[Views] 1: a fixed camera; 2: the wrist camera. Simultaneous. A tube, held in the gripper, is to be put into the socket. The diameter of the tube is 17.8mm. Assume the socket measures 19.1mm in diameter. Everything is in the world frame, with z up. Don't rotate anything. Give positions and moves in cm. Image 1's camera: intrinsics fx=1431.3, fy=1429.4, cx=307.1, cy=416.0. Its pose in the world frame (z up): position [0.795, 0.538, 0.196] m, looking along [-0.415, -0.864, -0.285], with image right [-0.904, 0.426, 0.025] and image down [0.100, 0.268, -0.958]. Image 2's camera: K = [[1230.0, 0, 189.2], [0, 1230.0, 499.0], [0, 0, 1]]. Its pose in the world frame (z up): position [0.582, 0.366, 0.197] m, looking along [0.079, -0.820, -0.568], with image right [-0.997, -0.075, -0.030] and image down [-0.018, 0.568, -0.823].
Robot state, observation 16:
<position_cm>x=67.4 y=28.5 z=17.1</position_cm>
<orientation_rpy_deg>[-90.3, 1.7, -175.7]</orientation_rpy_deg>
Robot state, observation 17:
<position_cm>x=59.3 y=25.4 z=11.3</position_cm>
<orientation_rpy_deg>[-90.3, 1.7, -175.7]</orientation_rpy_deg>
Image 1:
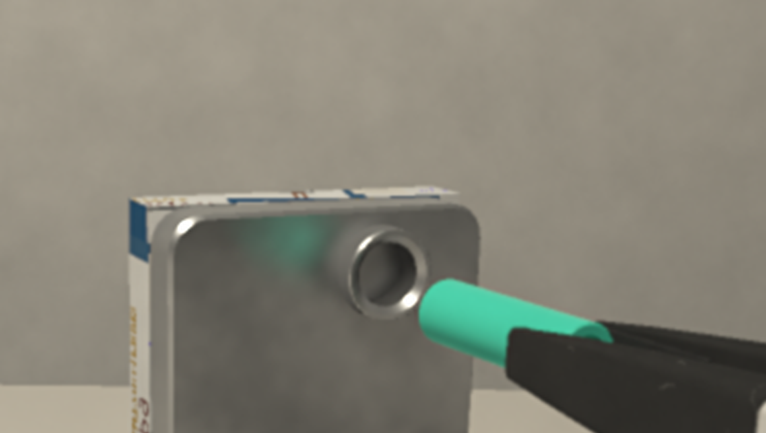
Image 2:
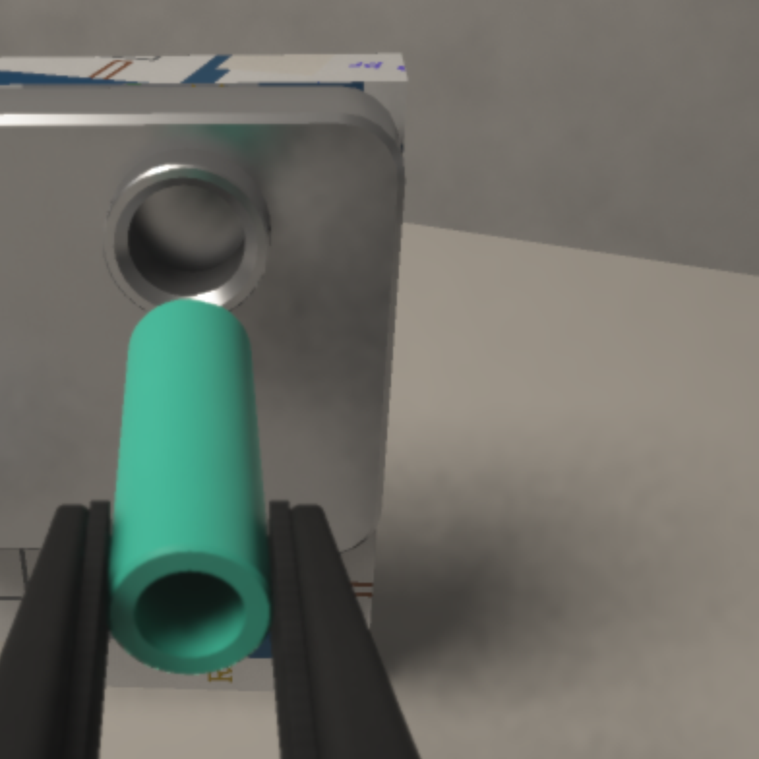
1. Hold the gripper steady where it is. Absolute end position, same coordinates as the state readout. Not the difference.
x=59.3 y=25.4 z=11.3
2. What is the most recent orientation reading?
[-90.3, 1.7, -175.7]
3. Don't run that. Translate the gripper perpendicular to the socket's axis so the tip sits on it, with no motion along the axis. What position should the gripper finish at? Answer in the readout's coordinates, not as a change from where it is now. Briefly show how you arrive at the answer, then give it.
Now at x=59.3 y=25.4 z=11.3
Move by x=0.3 y=0.0 z=0.5
x: 59.3 + 0.3 = 59.6
y: 25.4 + 0.0 = 25.4
z: 11.3 + 0.5 = 11.8
Answer: x=59.6 y=25.4 z=11.8
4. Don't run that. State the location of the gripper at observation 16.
x=67.4 y=28.5 z=17.1
